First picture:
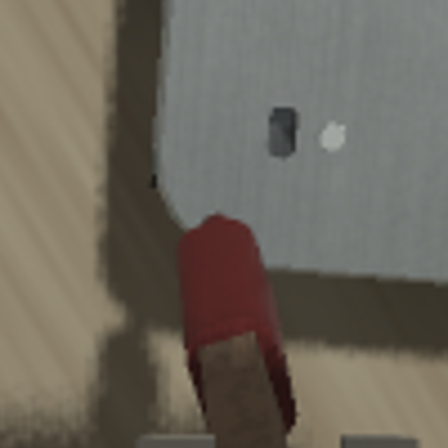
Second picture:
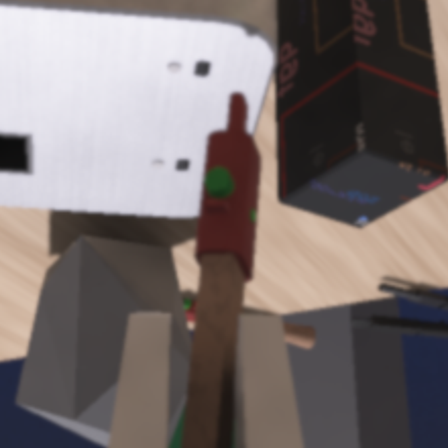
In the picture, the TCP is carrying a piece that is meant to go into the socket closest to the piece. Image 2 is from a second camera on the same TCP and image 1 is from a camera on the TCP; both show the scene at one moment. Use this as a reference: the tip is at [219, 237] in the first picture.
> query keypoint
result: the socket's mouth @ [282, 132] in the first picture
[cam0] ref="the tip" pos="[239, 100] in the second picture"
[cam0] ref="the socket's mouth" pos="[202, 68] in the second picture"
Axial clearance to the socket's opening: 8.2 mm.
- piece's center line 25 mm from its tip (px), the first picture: [243, 399]
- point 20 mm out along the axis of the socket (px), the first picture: [284, 225]
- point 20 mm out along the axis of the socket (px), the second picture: [199, 201]
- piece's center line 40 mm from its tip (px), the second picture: [210, 413]
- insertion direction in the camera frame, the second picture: [0.02, -0.81, 0.59]
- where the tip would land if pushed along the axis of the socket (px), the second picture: [239, 47]
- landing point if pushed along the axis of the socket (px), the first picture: [222, 199]
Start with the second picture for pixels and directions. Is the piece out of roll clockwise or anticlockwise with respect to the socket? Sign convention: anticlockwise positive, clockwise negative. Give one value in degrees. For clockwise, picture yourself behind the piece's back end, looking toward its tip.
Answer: 21
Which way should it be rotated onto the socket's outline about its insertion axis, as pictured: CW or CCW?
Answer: CW
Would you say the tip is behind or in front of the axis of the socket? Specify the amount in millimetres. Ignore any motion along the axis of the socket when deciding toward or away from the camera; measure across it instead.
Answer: in front, 5 mm
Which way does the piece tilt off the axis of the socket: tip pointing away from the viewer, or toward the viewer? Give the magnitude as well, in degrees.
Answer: away, 2°
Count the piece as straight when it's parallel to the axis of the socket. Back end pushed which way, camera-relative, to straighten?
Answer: Away from the camera.
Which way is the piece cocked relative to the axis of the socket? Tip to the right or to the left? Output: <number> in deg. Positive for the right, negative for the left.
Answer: 5
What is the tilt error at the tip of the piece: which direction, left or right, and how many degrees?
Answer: Right, 5°
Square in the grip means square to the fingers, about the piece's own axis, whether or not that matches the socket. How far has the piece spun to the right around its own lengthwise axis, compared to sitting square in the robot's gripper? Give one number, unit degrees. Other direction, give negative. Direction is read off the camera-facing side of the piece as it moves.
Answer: -16
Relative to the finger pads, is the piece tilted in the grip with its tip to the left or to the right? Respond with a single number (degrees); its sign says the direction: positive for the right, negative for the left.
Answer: 5
